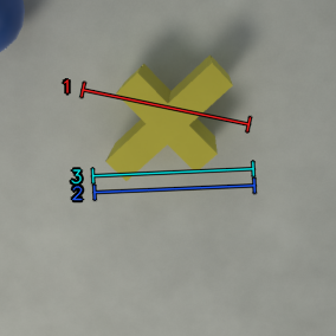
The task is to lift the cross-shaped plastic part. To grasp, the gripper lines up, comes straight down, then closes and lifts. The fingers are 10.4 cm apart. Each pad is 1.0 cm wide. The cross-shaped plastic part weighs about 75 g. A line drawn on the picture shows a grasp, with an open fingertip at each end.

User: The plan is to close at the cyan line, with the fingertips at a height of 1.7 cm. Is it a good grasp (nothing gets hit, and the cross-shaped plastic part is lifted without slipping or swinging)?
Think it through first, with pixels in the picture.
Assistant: Open fingertips: [93, 175] and [253, 168]
Way in: clear.
The fingers overlap it by 1.7 cm from their tips.
They meet a corner or a slope.
That's too steep for friction to hold.
Answer: No
